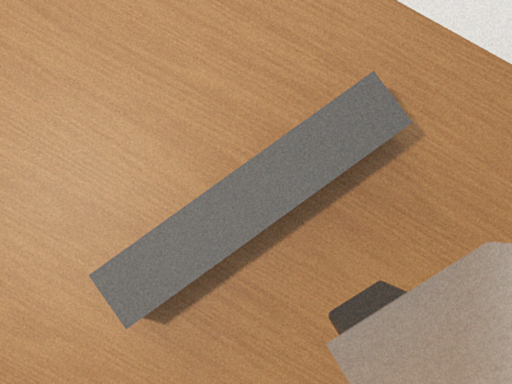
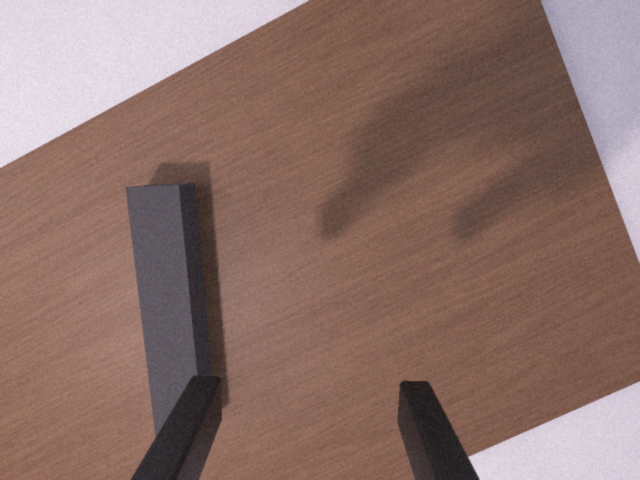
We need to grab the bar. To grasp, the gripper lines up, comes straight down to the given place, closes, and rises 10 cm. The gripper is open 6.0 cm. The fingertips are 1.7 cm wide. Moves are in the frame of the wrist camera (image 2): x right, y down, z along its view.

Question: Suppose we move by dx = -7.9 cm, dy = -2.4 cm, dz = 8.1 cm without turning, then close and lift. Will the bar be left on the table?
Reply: Yes.

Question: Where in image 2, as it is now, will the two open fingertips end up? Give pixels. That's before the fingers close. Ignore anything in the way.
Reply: (110, 296) and (222, 299)
